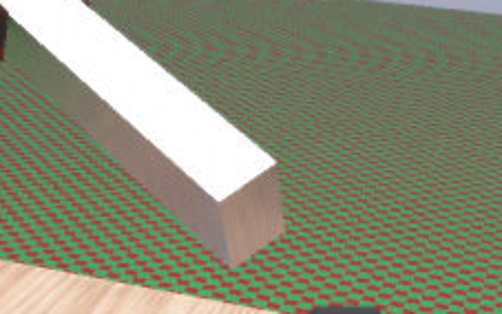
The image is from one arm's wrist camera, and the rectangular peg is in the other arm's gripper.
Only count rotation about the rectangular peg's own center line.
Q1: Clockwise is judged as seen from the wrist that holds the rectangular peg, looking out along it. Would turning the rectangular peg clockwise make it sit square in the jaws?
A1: No
